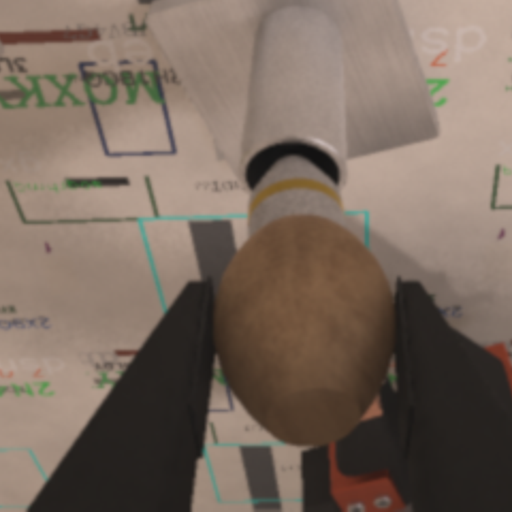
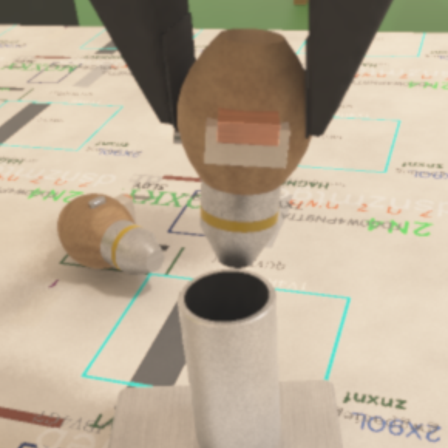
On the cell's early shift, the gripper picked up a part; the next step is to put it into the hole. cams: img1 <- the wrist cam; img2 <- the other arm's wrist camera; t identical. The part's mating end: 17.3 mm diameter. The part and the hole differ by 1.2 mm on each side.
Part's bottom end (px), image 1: (292, 173)
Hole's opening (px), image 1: (292, 176)
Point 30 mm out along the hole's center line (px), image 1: (287, 309)
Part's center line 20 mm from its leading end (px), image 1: (299, 252)
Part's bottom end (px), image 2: (236, 259)
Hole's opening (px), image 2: (226, 295)
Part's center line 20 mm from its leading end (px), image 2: (241, 177)
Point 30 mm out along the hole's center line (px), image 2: (216, 175)
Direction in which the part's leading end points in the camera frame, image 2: [-0.05, 0.82, 0.57]
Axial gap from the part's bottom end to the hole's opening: 5.5 mm
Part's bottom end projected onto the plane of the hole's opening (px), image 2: (237, 278)
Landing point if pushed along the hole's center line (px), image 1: (293, 152)
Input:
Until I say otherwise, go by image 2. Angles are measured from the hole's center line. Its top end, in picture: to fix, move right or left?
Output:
left
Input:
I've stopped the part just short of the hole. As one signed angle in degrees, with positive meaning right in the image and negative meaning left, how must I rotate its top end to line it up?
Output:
-7°
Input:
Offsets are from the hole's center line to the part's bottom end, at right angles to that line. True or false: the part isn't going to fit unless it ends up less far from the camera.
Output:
True
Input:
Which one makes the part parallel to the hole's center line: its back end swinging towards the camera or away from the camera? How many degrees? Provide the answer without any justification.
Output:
4 degrees towards
